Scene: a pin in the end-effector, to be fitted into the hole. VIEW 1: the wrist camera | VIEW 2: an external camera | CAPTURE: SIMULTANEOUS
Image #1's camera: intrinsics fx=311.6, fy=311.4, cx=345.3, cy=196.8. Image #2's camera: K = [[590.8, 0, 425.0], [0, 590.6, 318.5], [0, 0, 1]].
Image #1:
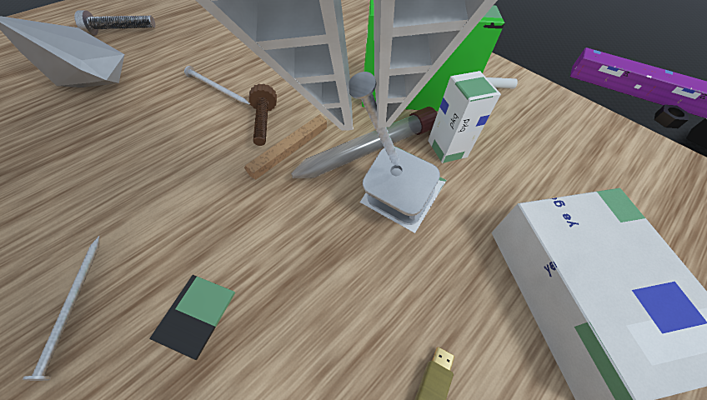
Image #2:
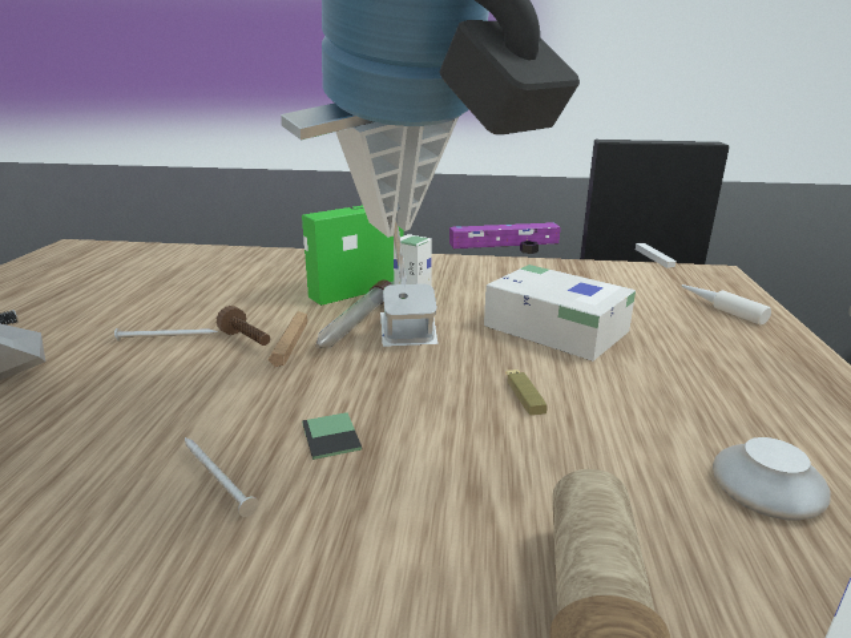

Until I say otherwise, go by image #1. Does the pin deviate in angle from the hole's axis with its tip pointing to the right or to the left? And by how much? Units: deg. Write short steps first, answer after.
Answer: Tip at (397, 165)
50 mm back along its center line: (373, 111)
If it were straight, that would be at (396, 108)
The difference has a component of 23.2 px to the left
At about 2.95 px/mm, that's 23.2 / 2.95 = 7.9 mm
Its back end leans asin(7.9 / 50) = 9° that way, so its tip points to the right
Answer: 9° right
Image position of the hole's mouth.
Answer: (396, 170)
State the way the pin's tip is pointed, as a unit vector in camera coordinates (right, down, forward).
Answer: [0.32, 0.28, 0.91]
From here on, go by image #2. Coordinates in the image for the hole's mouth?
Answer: (403, 296)
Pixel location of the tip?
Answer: (404, 287)
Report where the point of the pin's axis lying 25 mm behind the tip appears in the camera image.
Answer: (400, 259)
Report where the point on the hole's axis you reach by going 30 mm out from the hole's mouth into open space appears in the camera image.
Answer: (404, 259)
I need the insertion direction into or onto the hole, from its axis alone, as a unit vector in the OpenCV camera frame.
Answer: [-0.05, 0.72, 0.70]
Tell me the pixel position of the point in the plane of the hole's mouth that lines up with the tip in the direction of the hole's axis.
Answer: (404, 296)
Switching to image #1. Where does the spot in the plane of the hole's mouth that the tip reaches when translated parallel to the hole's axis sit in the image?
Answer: (397, 171)
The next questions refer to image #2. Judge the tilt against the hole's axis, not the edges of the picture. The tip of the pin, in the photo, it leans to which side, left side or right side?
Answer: right
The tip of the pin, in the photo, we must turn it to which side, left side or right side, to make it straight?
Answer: left
